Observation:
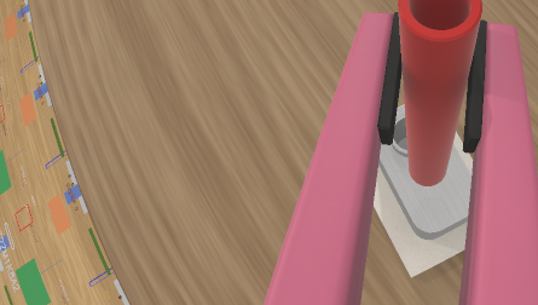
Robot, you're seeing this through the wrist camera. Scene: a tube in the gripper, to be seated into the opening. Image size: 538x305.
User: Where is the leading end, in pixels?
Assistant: [427, 167]
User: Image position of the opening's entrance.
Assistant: [411, 133]
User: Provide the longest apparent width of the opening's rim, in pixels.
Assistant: 36 px
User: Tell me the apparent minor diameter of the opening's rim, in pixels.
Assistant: 34 px
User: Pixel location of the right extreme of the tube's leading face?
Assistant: [446, 168]
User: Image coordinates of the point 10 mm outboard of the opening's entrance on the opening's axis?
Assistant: [411, 124]
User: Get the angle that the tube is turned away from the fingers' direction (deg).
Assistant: 90°
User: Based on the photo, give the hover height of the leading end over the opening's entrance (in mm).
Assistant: 8.3 mm
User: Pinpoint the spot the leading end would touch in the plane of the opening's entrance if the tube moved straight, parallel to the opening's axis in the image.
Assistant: [427, 173]
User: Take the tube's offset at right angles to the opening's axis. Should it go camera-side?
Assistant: No.
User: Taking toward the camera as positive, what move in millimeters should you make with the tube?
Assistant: -15.5 mm
